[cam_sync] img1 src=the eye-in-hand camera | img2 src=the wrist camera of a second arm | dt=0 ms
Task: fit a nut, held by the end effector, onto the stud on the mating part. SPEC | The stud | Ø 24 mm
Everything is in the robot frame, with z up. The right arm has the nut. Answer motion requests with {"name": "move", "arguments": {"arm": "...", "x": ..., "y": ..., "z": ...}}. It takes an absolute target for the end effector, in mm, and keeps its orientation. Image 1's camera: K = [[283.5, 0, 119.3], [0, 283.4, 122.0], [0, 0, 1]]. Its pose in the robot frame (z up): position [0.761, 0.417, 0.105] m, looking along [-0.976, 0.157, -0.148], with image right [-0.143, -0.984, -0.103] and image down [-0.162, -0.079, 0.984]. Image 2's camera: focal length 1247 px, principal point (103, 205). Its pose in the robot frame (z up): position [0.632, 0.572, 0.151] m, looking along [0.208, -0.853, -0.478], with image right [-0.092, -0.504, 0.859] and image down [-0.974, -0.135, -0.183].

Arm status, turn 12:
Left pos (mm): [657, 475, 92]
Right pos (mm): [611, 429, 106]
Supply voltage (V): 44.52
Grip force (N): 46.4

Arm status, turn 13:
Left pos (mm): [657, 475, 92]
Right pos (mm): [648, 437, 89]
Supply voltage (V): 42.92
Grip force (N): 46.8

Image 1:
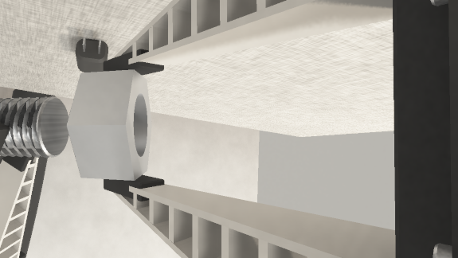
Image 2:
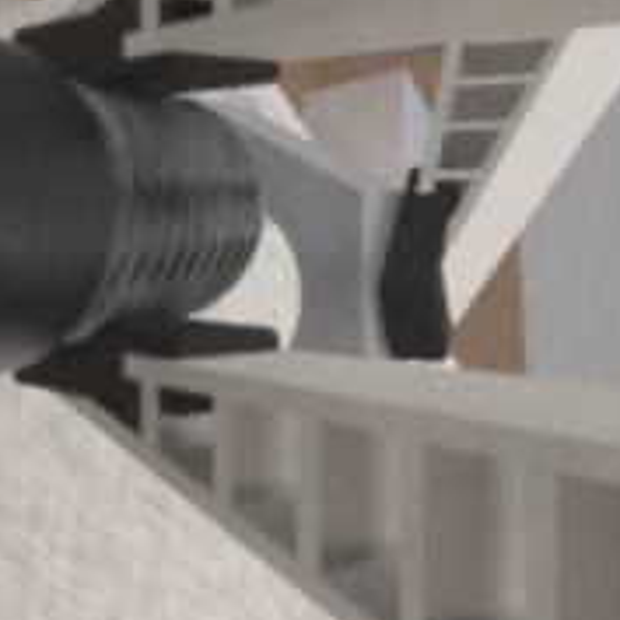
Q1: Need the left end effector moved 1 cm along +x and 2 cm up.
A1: {"name": "move", "arguments": {"arm": "left", "x": 667, "y": 475, "z": 112}}

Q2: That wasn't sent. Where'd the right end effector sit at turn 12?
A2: [611, 429, 106]

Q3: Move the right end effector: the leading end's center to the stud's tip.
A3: {"name": "move", "arguments": {"arm": "right", "x": 656, "y": 449, "z": 92}}
